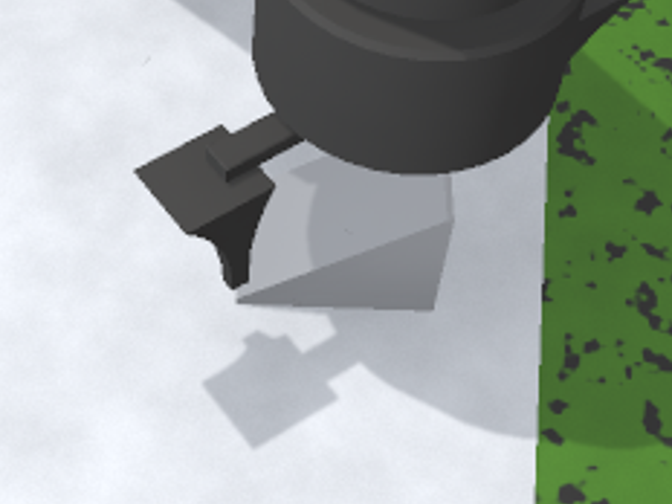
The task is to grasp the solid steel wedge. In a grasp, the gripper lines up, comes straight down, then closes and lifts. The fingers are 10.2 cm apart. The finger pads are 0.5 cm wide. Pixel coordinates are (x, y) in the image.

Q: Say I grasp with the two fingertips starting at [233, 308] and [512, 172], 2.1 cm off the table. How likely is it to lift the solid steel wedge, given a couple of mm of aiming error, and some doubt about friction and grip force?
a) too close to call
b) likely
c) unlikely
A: c
